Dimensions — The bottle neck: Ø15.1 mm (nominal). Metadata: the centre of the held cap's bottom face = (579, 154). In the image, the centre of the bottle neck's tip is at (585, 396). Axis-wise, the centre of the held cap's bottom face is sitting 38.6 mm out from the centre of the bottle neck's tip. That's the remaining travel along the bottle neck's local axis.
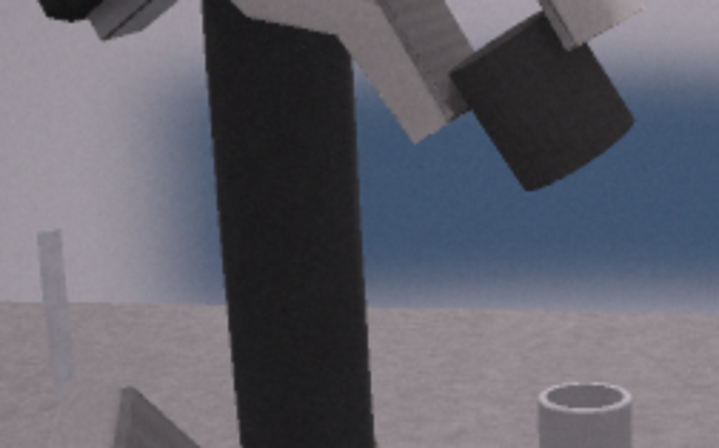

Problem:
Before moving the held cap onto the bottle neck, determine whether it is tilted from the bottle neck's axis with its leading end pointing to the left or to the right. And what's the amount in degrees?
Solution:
Right, 32 degrees

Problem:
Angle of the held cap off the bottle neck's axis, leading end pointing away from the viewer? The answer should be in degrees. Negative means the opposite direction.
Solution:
6

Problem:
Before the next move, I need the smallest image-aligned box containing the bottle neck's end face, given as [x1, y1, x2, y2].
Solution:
[538, 381, 632, 411]

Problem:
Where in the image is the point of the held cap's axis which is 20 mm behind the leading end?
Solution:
(508, 44)

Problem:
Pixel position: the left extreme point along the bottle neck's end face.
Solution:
(537, 396)

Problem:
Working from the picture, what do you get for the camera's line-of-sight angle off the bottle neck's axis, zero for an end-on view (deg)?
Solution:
72 degrees

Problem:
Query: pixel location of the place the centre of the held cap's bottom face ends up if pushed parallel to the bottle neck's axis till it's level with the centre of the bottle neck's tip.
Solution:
(579, 395)
